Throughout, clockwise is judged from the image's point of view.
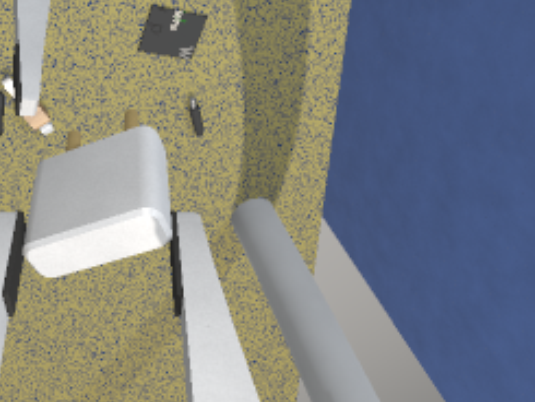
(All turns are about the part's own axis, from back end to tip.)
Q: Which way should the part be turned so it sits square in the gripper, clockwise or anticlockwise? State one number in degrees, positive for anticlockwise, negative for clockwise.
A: -23

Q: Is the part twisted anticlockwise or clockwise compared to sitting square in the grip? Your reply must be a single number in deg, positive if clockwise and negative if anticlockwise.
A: -23
